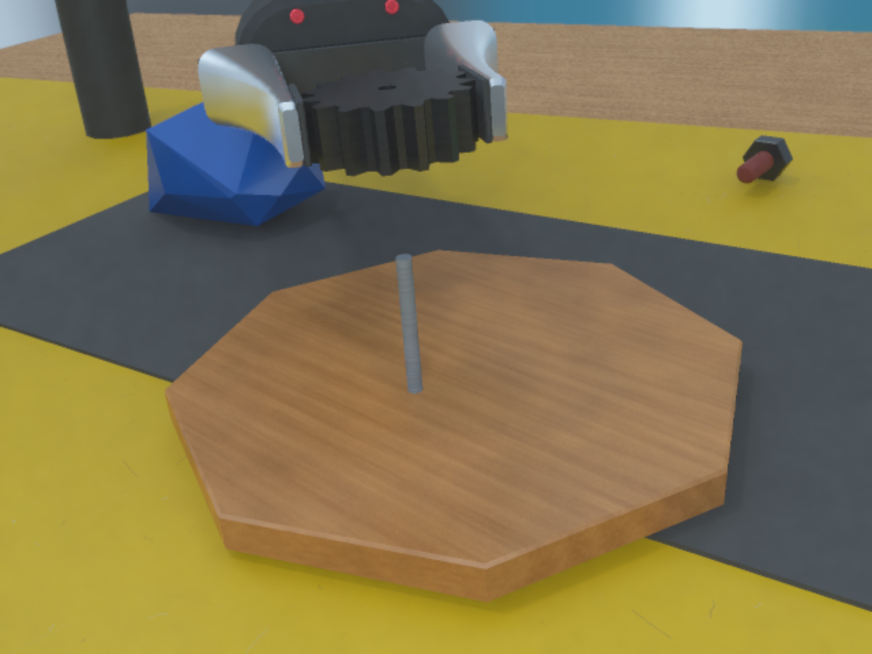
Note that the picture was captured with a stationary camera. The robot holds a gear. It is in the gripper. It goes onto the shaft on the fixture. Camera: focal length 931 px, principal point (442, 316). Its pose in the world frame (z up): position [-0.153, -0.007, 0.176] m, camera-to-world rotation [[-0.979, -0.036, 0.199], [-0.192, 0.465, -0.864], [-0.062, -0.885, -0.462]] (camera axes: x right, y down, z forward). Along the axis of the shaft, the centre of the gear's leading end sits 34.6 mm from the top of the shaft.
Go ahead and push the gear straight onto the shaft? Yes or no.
Yes. It's lined up and straight, so slide it straight on.

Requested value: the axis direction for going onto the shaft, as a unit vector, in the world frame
[0.00, 0.00, -1.00]

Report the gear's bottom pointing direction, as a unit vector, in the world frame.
[-0.02, 0.01, -1.00]

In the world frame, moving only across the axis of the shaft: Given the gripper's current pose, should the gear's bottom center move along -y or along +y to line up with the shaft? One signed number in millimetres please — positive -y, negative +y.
0.1

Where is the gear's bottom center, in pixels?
(393, 148)

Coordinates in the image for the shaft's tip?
(403, 257)

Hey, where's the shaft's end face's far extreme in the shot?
(403, 254)

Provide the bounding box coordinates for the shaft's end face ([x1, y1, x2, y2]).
[395, 254, 411, 260]

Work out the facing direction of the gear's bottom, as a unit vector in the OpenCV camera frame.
[0.08, 0.89, 0.45]

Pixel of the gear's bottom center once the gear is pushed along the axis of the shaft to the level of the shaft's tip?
(403, 257)
